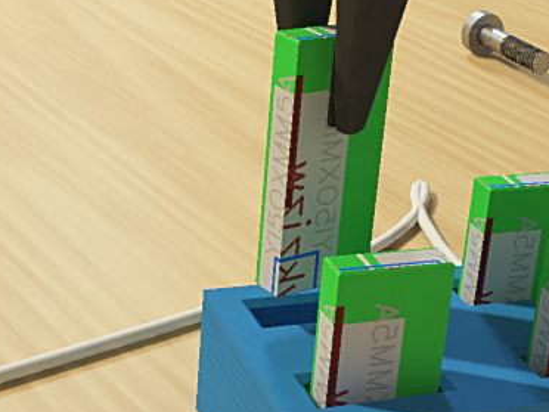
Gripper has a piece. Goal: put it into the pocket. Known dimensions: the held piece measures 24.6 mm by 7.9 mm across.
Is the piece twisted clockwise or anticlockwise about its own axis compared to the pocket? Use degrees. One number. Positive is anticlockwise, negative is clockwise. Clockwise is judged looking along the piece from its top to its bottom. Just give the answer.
15
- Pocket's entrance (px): (315, 307)
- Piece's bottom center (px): (312, 280)
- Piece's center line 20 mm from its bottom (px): (320, 195)
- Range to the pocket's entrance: 30.5 cm
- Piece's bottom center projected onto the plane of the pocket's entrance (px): (309, 308)
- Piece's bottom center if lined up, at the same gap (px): (318, 278)
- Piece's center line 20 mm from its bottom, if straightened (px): (320, 195)
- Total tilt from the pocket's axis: 0°
